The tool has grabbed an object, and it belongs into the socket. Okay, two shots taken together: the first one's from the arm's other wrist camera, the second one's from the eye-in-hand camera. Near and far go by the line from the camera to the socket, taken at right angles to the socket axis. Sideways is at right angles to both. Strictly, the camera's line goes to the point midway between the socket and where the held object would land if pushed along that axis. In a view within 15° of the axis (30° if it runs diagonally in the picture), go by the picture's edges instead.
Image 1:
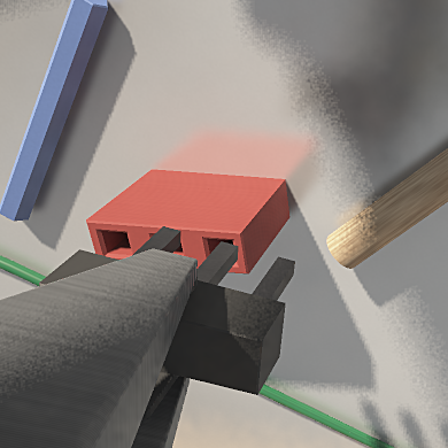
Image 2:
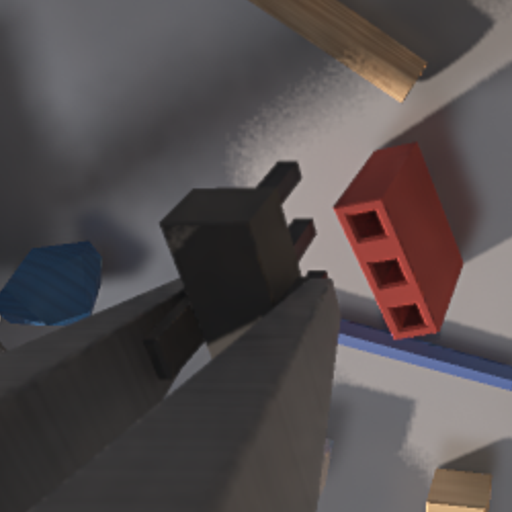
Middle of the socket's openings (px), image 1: (168, 248)
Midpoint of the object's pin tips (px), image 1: (229, 251)
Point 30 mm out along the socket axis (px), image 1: (96, 320)
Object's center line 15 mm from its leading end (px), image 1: (197, 288)
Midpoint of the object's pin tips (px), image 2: (305, 226)
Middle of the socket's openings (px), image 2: (388, 273)
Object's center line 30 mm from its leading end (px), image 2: (245, 315)
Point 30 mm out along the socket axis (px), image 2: (345, 356)
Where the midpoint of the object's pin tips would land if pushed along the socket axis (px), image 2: (324, 202)
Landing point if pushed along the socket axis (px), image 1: (247, 228)
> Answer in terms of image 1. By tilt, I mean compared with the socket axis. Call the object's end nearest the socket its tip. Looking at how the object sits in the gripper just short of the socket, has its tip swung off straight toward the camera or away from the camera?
Its tip has swung 2.0° toward the camera.
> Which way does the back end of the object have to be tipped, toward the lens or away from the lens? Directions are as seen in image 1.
Toward the lens
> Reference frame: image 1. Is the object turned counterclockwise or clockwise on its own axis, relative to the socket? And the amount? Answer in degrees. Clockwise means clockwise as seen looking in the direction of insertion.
Clockwise, 11.9°
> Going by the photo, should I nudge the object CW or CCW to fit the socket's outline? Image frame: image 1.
Nudge it 11.9° CCW.
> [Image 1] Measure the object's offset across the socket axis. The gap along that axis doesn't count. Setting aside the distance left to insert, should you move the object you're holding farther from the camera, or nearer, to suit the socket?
Farther
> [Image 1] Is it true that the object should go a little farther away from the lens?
Yes
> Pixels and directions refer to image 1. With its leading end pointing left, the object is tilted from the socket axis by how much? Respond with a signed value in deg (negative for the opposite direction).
-0.3
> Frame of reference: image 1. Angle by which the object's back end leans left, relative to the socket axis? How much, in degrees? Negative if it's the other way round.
0.3
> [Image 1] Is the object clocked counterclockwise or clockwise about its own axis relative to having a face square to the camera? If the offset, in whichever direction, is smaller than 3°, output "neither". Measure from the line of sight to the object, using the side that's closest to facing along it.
Counterclockwise
